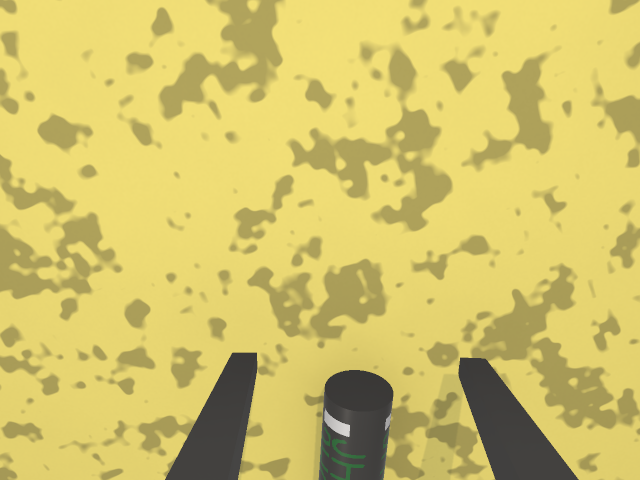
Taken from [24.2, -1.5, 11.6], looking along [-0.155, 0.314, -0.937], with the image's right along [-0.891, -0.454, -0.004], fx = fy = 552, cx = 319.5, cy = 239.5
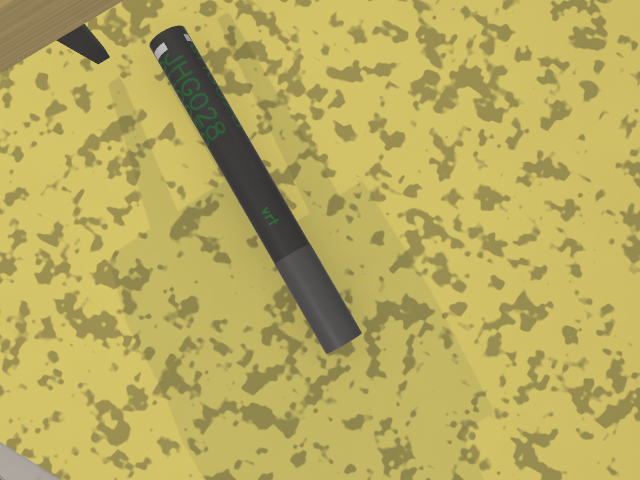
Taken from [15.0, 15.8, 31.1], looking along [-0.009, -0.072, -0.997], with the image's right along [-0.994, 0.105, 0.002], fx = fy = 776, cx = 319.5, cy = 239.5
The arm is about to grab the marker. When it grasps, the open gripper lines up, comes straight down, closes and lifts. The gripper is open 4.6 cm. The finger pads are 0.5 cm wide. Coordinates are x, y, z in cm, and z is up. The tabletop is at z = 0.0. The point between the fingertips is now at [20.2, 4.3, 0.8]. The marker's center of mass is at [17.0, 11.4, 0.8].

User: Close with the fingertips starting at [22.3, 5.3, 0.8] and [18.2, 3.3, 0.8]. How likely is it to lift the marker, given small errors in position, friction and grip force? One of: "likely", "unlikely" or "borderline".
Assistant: unlikely
